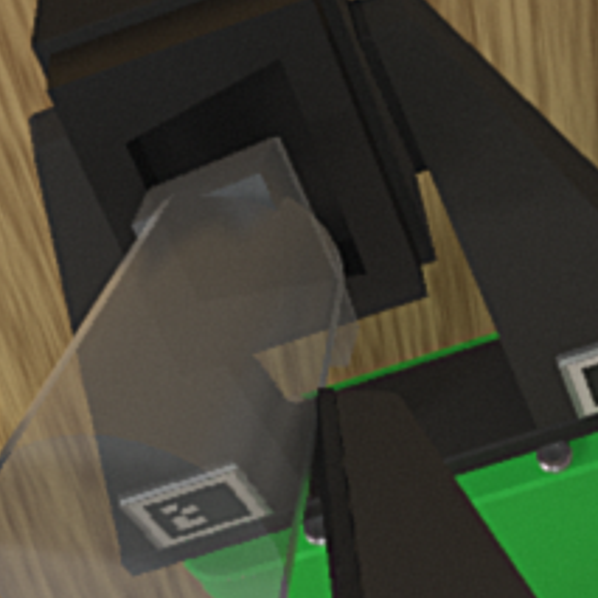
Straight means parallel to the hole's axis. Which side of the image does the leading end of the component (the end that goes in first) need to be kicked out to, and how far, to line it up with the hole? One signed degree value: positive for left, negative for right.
16°
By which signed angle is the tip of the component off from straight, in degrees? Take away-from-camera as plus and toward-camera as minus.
-4°
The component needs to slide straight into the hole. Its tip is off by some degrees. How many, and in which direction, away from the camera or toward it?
4 degrees, toward the camera.
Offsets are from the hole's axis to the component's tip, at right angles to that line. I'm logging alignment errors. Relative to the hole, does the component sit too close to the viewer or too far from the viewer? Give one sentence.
It sits too far from the viewer.
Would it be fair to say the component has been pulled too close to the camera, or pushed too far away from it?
pushed
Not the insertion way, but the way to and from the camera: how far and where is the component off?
2.0 mm too far from the camera
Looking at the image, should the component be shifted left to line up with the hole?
Yes
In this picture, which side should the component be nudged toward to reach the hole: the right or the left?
It should be nudged toward the left.
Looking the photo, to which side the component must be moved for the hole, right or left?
Left
